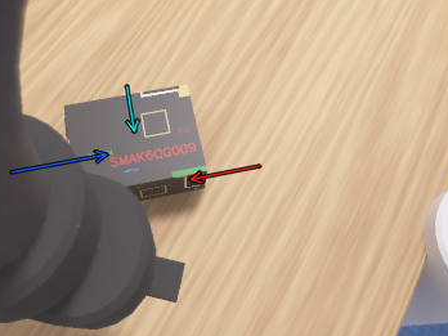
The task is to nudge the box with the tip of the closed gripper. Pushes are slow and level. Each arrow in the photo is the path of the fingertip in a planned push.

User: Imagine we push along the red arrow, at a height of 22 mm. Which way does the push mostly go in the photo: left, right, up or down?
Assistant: left

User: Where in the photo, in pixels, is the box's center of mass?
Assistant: (135, 147)

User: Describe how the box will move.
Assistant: It slides, and turns clockwise by about 10° (seen from above).
